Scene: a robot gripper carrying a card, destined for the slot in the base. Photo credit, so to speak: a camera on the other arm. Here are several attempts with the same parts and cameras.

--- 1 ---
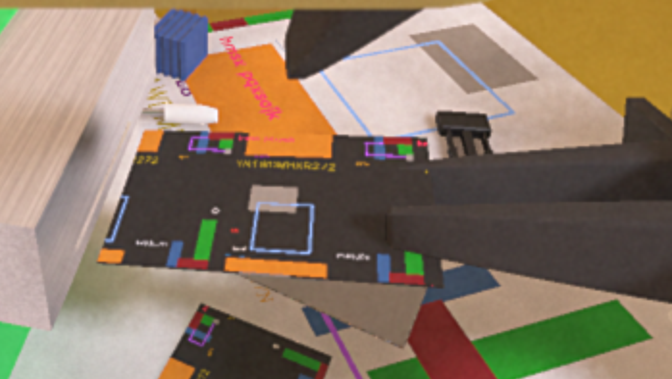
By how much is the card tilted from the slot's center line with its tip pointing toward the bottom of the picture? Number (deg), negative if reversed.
+6

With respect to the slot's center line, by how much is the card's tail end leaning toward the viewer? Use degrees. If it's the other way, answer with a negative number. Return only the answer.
+4

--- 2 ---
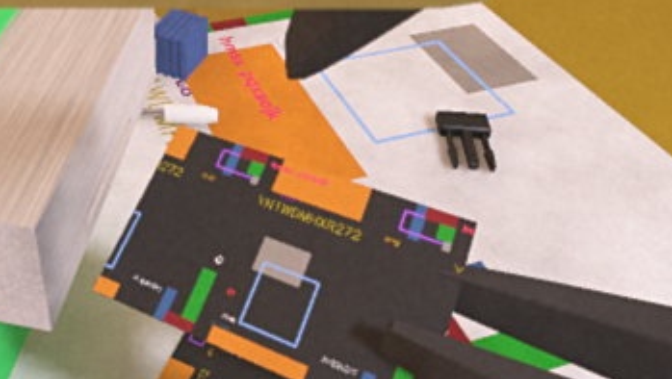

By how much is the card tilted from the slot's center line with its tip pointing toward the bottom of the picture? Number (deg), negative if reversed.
-11

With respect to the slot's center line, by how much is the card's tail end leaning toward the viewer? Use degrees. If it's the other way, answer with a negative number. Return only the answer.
+11

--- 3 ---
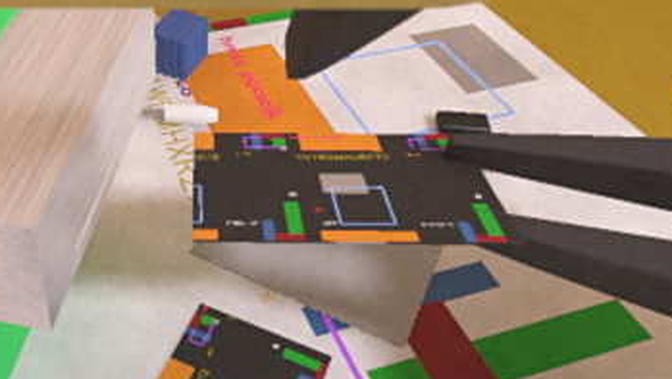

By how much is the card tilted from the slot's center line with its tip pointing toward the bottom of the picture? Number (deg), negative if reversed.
+8

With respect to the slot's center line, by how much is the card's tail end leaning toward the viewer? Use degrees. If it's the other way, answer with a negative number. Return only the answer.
-8

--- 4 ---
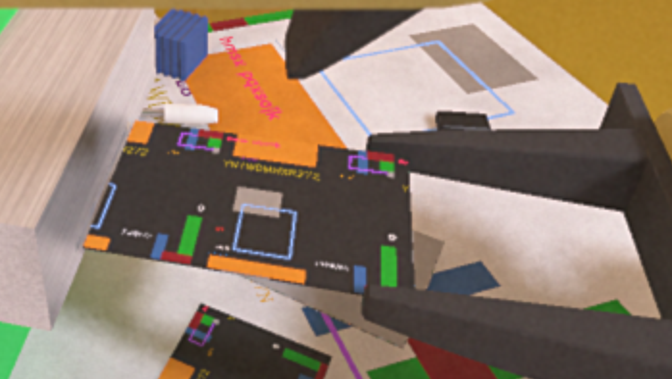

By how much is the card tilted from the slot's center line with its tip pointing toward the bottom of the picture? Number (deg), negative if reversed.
0

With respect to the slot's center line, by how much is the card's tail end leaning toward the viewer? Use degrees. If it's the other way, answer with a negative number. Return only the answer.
0

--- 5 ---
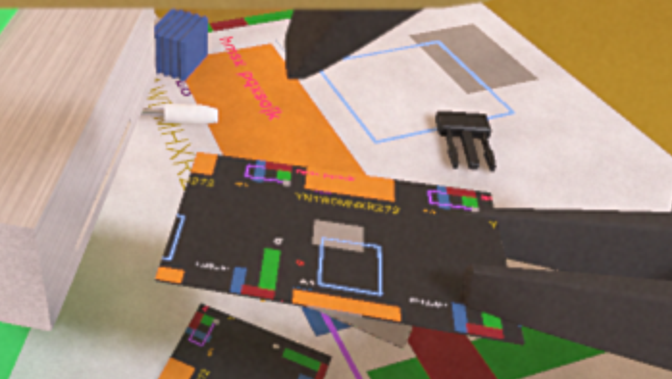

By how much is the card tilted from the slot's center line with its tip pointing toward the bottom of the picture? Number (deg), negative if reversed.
0

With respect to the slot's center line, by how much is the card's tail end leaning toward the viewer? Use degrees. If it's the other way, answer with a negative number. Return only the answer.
0

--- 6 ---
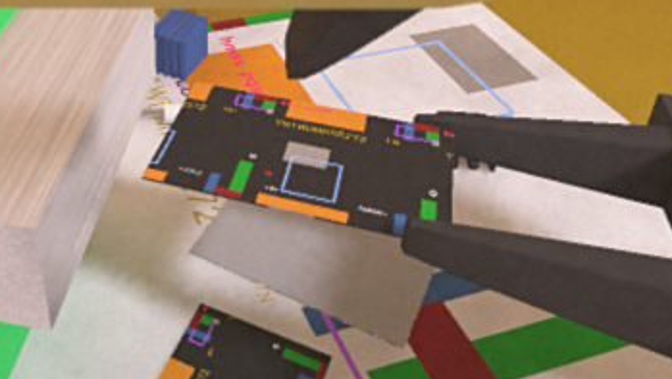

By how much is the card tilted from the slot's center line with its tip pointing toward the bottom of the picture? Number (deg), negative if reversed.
-4

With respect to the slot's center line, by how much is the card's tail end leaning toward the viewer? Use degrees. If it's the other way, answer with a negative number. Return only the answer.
+4

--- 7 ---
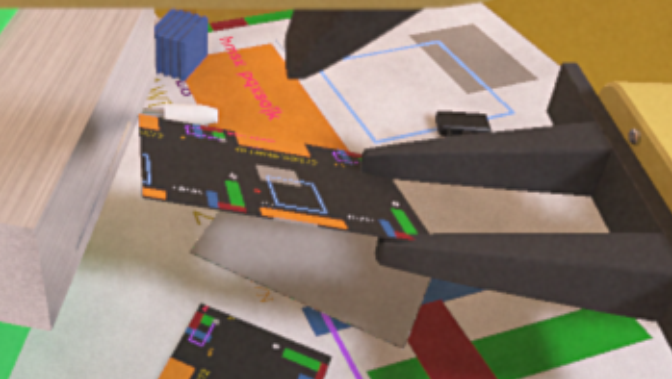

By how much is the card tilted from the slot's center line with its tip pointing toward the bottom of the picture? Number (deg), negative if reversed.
-1

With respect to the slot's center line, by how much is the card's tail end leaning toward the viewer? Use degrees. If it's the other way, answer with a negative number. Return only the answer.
-19

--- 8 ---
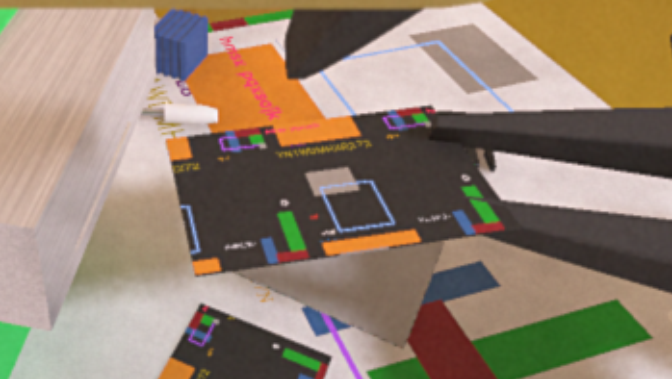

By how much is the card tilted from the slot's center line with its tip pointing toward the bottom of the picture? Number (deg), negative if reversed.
+16

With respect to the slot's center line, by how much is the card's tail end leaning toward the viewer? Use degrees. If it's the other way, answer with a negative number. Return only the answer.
-14
